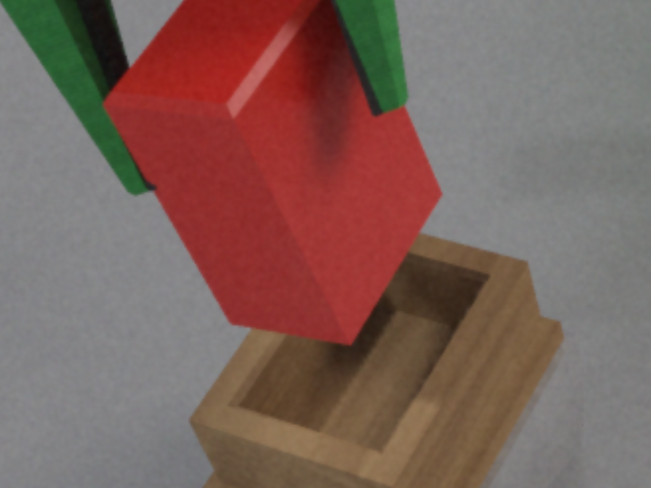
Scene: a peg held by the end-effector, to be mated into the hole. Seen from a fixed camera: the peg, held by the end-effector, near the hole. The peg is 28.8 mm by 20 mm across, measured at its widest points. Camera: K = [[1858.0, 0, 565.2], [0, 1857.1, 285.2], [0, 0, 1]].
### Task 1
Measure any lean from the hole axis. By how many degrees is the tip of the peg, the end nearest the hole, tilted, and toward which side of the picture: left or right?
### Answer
5° to the right
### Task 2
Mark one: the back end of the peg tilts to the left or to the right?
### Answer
left
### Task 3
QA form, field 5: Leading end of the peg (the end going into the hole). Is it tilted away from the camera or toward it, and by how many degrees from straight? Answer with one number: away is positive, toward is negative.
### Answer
-6°
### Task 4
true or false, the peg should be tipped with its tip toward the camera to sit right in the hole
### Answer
false
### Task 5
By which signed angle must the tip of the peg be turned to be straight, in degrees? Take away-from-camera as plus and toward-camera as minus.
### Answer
+6°
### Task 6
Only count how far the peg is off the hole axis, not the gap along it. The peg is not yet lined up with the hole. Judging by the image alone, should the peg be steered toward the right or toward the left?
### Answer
Toward the left
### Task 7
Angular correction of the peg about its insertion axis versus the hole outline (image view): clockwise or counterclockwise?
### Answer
clockwise
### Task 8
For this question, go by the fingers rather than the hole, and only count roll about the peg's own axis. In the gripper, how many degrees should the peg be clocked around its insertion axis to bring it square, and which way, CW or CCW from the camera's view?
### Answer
30° CCW
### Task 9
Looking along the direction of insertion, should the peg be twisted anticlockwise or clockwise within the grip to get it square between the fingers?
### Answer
anticlockwise
